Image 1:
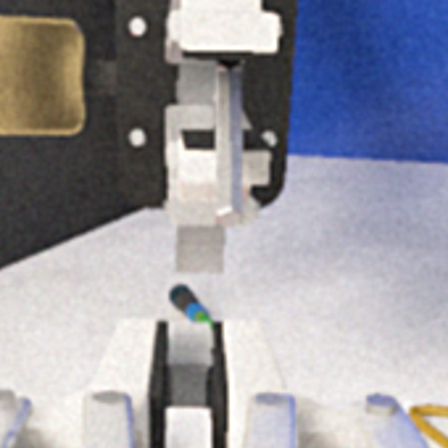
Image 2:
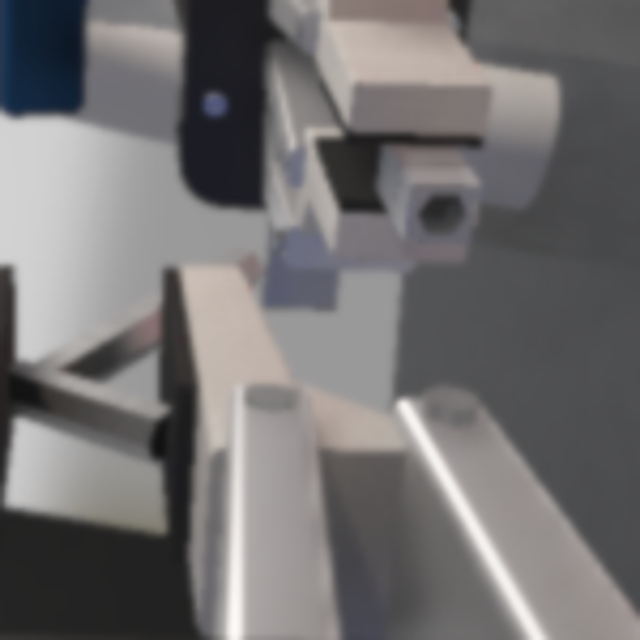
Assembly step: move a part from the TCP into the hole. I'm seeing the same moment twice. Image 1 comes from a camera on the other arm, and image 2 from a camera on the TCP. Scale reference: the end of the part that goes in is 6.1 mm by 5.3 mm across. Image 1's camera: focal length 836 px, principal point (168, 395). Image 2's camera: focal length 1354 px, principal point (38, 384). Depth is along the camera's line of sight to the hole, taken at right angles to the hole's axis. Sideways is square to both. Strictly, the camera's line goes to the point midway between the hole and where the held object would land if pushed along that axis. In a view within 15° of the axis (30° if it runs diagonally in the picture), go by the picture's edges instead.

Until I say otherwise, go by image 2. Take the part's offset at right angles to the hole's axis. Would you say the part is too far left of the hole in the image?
Yes
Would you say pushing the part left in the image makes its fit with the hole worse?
Yes
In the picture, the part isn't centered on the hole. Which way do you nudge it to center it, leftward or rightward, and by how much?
Rightward, 26 mm
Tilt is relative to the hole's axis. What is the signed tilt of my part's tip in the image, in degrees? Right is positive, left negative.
29°
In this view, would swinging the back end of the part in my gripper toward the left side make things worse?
Yes
